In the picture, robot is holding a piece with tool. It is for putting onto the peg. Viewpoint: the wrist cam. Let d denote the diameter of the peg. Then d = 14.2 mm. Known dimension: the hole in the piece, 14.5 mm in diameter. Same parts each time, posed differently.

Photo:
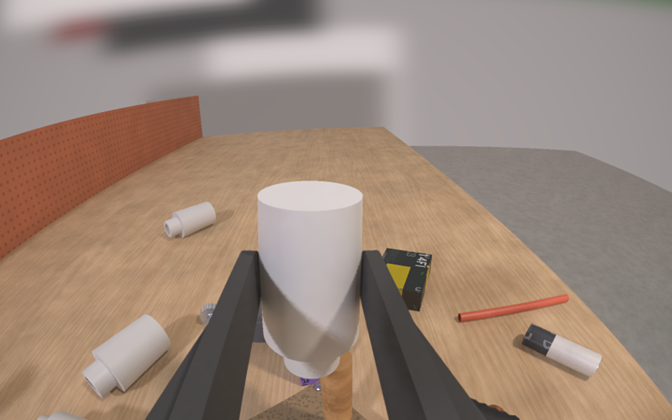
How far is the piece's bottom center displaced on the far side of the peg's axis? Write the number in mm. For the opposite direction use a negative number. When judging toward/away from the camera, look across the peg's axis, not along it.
0
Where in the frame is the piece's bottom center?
(311, 358)
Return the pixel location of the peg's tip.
(335, 358)
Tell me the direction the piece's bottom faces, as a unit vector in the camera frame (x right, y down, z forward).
[-0.03, 0.94, 0.33]

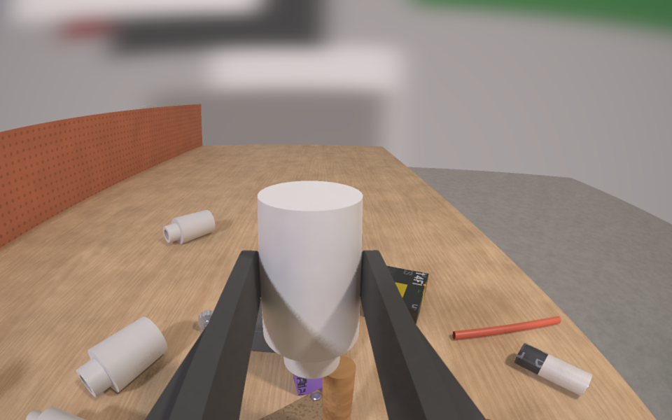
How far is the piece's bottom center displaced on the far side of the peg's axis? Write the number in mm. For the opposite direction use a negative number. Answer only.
-1
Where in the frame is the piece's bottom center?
(311, 358)
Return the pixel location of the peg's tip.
(339, 366)
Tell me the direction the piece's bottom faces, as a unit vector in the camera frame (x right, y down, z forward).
[-0.03, 0.94, 0.33]

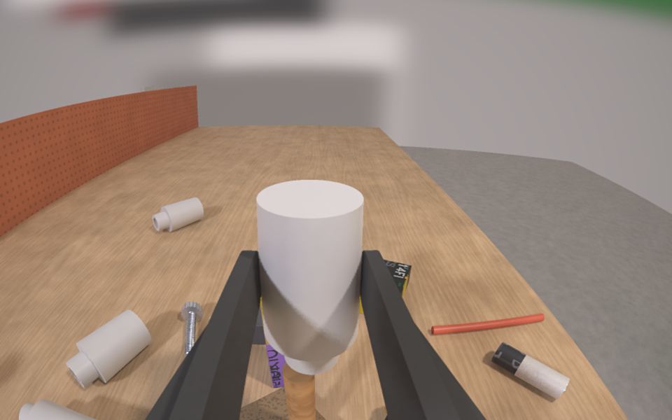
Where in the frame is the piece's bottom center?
(311, 354)
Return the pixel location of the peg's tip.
(298, 370)
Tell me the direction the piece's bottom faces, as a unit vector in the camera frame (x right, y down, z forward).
[-0.03, 0.92, 0.39]

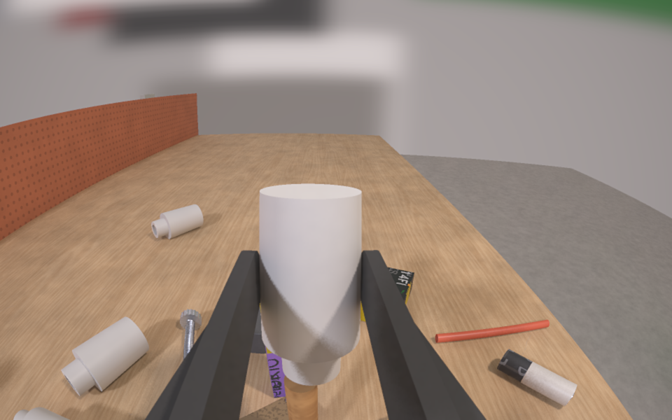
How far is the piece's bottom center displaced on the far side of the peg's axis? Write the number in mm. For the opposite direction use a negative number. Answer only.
-2
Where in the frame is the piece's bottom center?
(311, 367)
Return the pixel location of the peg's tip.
(300, 379)
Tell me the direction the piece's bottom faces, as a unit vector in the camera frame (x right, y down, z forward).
[-0.02, 0.98, 0.21]

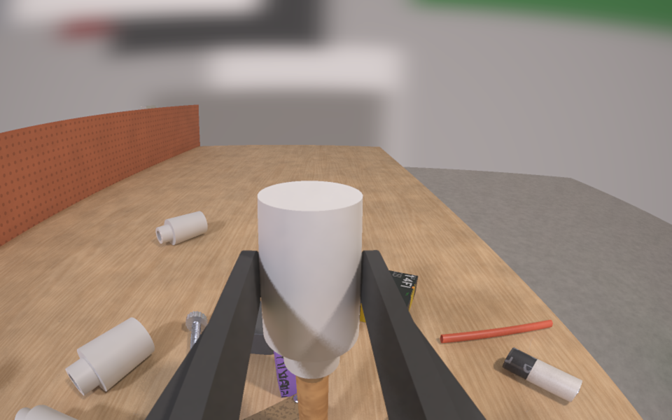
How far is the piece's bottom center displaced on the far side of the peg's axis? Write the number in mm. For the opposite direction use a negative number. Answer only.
0
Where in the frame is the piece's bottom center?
(311, 358)
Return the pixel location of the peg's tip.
(312, 370)
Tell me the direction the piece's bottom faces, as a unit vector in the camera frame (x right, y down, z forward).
[-0.03, 0.94, 0.33]
